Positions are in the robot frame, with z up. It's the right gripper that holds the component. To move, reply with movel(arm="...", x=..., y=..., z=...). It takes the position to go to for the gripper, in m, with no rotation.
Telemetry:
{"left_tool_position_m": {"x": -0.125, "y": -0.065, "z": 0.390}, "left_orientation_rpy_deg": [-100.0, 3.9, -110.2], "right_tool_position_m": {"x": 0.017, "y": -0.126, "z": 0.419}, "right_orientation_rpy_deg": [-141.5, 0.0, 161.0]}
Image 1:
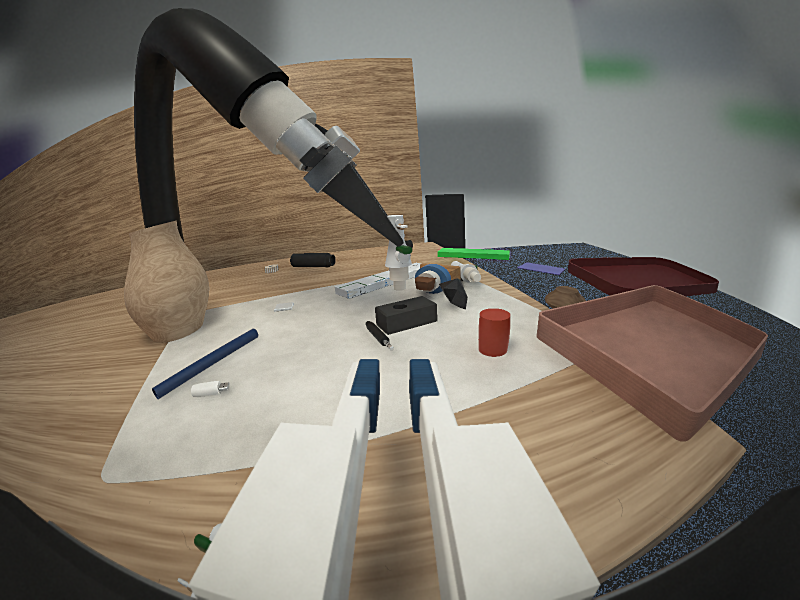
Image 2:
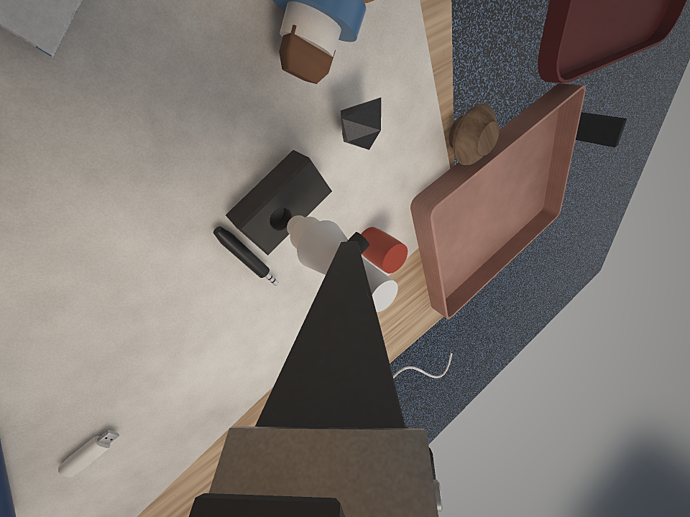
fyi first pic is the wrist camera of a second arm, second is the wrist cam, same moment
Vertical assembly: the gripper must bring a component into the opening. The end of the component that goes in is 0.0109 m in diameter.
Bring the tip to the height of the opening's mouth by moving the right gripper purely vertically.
movel(arm="right", x=0.017, y=-0.126, z=0.403)
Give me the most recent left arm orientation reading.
[-100.0, 3.9, -110.2]
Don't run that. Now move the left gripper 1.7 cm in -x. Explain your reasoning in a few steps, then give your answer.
Now at {"x": -0.125, "y": -0.065, "z": 0.390}
Move by {"x": -0.017, "y": 0.000, "z": 0.000}
x: -0.125 - 0.017 = -0.142
y: -0.065 + 0.000 = -0.065
z: 0.390 + 0.000 = 0.390
Final answer: movel(arm="left", x=-0.142, y=-0.065, z=0.390)
